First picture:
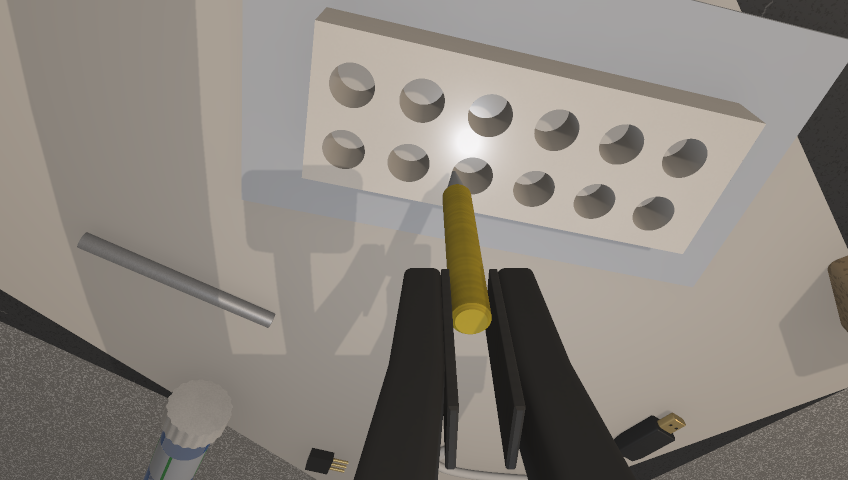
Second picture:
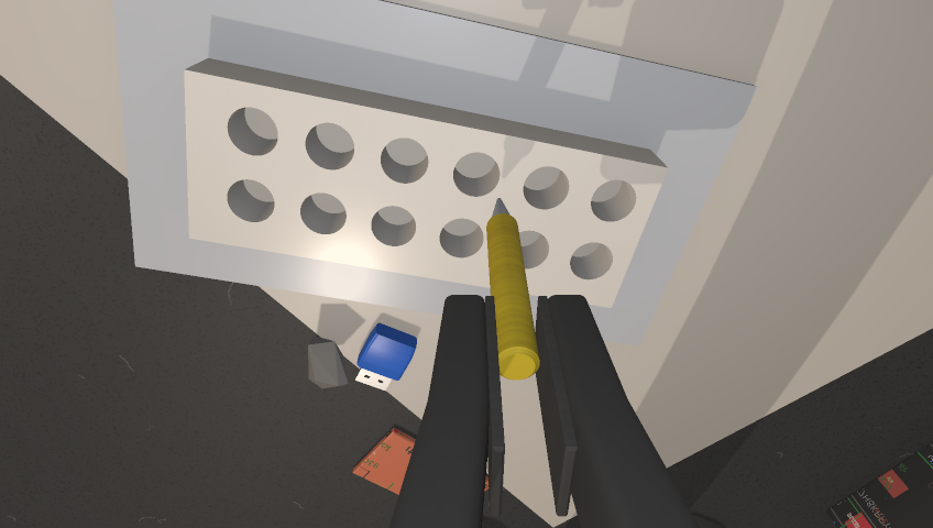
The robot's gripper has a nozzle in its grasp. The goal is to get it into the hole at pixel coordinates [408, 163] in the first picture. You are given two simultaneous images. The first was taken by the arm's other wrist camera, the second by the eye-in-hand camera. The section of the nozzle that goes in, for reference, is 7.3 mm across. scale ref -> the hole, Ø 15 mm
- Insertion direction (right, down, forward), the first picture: [0.03, -0.58, 0.81]
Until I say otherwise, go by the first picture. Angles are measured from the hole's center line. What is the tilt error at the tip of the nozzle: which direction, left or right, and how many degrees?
Left, 2°
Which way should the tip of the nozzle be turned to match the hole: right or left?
Right
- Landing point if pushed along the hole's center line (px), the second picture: (497, 190)
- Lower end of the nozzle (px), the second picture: (499, 200)
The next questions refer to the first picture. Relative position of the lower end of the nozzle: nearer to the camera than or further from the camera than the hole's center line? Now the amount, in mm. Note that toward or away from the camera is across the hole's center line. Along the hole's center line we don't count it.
Nearer, 1.1 mm
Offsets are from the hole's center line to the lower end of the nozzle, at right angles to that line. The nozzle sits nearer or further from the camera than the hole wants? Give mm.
Nearer, 1.1 mm.
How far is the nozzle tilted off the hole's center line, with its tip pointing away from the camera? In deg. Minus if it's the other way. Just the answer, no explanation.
3
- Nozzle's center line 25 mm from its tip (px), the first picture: (458, 208)
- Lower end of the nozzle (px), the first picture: (454, 172)
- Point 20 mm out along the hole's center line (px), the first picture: (405, 191)
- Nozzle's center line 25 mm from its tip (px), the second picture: (503, 240)
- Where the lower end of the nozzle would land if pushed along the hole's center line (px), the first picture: (453, 162)
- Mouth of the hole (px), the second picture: (546, 188)
